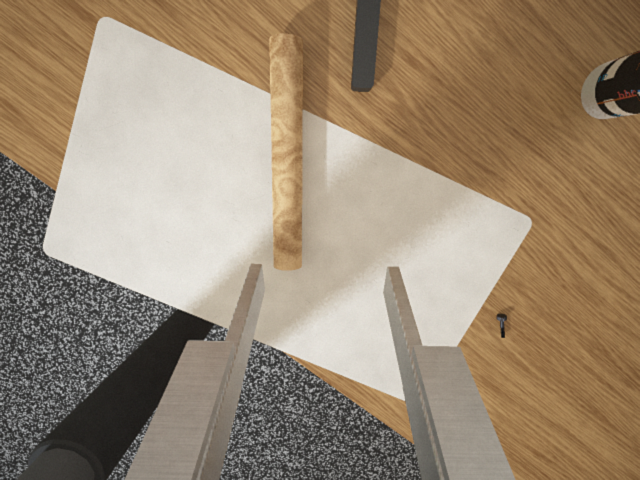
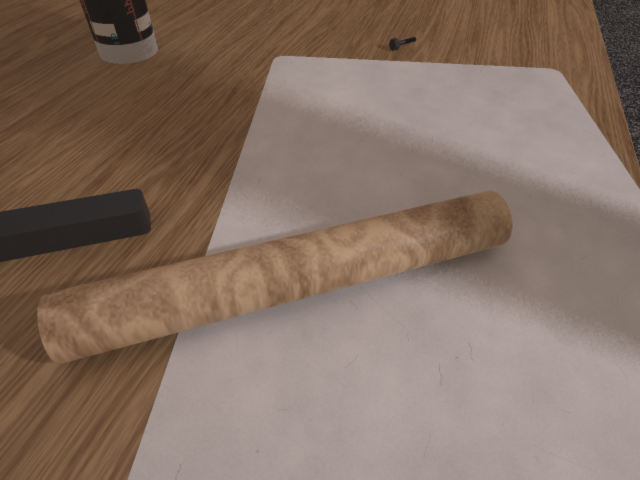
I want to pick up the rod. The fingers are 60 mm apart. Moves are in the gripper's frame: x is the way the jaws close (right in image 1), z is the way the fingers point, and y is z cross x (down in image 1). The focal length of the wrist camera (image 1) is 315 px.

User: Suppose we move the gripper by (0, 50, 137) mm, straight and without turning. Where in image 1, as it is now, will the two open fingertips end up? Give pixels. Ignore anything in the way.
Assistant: (293, 223) and (356, 224)

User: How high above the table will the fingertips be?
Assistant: 15 mm

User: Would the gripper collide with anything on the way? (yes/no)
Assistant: yes

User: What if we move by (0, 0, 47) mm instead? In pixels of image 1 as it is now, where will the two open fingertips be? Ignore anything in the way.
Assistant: (276, 227) and (373, 229)

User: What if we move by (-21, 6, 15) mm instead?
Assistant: (231, 267) and (340, 269)
